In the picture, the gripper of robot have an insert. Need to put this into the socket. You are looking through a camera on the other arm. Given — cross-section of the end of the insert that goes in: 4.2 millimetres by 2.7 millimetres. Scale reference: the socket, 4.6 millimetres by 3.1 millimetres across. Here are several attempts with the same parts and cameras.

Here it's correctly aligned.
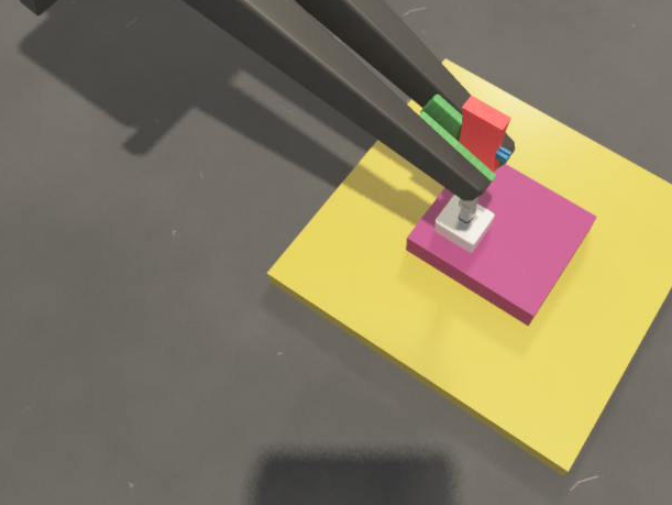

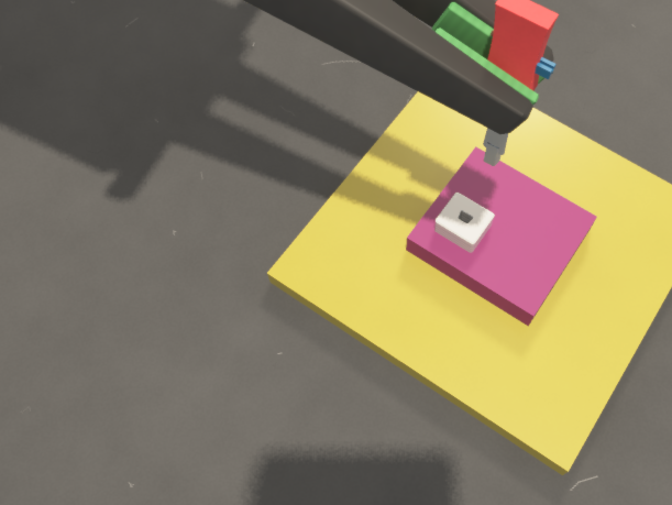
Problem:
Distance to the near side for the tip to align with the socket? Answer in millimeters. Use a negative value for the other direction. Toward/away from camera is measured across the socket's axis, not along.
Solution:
-4.0
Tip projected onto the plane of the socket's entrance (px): [474, 230]
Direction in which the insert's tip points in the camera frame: [-0.05, 0.42, 0.90]

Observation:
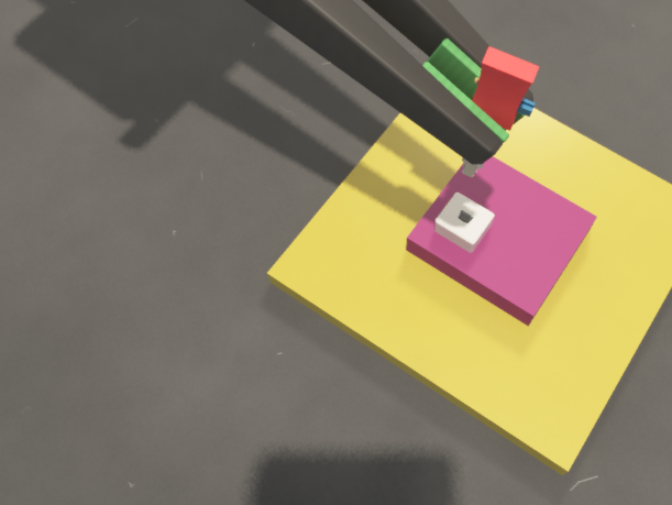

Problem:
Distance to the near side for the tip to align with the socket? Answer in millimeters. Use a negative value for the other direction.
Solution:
+1.5
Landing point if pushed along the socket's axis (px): [461, 212]
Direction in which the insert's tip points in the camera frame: [-0.11, 0.32, 0.94]

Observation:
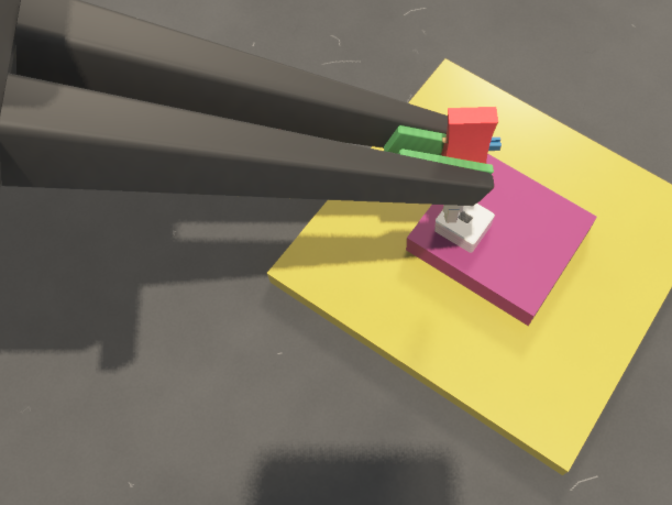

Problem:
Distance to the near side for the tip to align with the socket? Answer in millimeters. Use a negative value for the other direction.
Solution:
-5.2
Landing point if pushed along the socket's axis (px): [449, 229]
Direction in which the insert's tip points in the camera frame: [-0.06, 0.40, 0.91]

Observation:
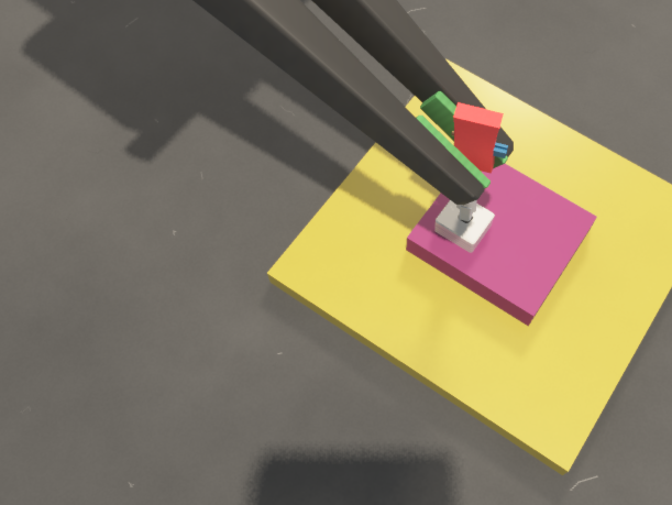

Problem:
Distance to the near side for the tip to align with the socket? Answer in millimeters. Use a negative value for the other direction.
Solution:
0.0
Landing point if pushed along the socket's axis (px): [465, 217]
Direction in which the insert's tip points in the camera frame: [-0.01, 0.41, 0.91]

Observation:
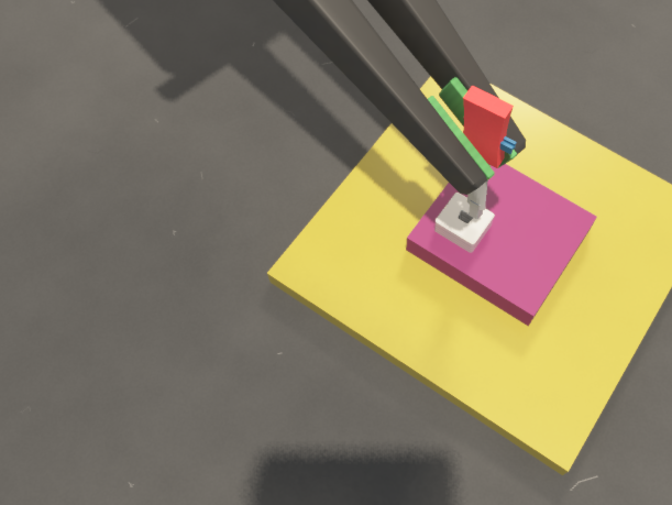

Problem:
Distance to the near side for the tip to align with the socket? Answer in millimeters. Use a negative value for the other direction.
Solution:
-0.1
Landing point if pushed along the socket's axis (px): [473, 219]
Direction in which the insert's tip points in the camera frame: [0.00, 0.45, 0.89]
